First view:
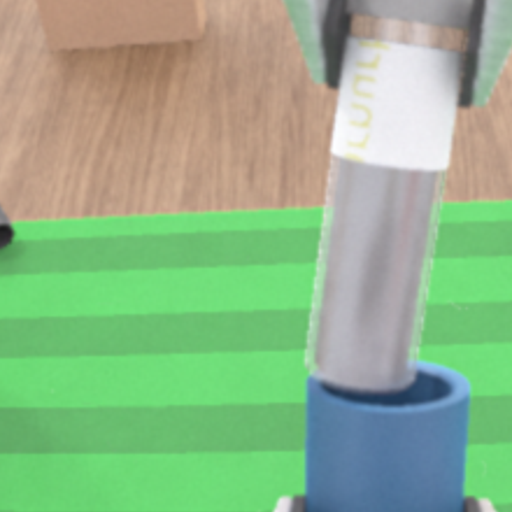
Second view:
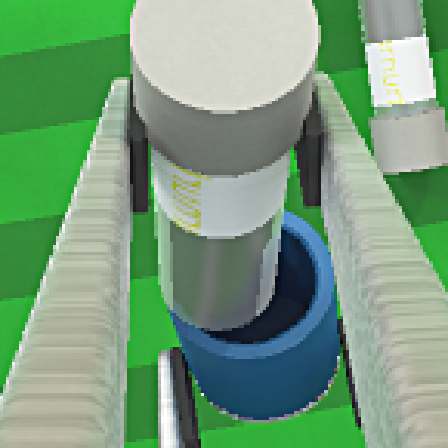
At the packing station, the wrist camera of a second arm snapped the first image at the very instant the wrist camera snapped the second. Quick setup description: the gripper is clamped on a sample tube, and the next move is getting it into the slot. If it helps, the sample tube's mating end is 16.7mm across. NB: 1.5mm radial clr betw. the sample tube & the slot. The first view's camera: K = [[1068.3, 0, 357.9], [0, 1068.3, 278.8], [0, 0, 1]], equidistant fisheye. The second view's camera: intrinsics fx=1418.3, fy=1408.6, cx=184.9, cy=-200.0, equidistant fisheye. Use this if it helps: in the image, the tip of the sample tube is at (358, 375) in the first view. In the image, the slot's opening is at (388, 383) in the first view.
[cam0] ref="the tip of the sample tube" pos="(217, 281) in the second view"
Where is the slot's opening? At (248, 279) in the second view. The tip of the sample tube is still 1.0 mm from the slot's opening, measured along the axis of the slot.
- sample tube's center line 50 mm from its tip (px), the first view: (405, 43)
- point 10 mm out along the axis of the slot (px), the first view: (390, 319)
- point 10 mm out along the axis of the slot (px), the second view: (242, 253)
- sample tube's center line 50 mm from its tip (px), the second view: (222, 112)
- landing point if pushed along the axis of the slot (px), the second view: (217, 283)
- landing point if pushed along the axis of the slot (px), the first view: (358, 382)
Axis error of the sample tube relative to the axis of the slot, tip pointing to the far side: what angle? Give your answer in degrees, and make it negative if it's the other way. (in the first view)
0
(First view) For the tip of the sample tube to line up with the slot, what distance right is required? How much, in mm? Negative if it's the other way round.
+4.5
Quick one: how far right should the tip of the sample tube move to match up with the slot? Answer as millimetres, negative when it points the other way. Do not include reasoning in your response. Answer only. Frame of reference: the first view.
+4.5
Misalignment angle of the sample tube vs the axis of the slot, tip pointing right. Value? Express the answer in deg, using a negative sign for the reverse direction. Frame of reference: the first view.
-6
